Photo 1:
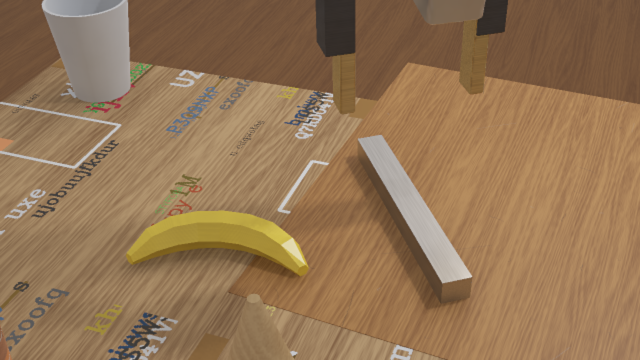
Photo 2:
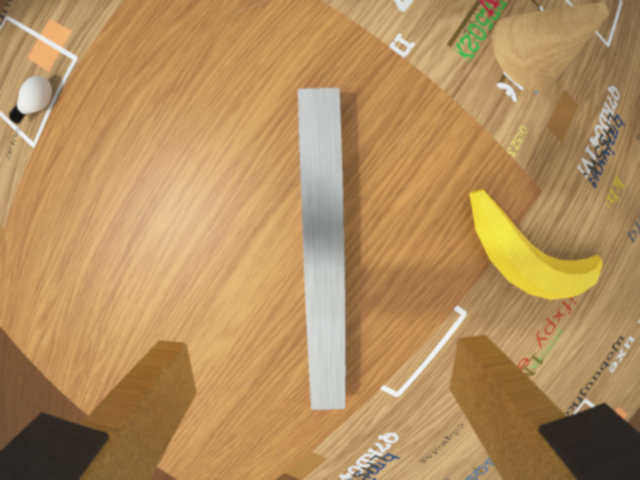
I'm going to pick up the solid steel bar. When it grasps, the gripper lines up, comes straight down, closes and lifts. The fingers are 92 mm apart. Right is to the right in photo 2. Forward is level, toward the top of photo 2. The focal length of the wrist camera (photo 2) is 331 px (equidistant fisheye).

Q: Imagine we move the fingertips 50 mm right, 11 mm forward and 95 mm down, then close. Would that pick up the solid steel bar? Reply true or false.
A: false

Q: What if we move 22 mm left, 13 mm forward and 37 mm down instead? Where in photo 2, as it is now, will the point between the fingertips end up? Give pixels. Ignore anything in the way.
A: (270, 300)

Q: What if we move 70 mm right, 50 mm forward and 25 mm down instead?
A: (493, 219)

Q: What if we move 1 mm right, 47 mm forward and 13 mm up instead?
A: (327, 244)

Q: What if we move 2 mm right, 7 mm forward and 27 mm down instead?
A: (327, 322)

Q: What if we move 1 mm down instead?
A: (322, 370)

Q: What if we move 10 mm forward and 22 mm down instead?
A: (322, 322)

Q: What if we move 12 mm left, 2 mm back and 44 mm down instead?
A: (296, 325)
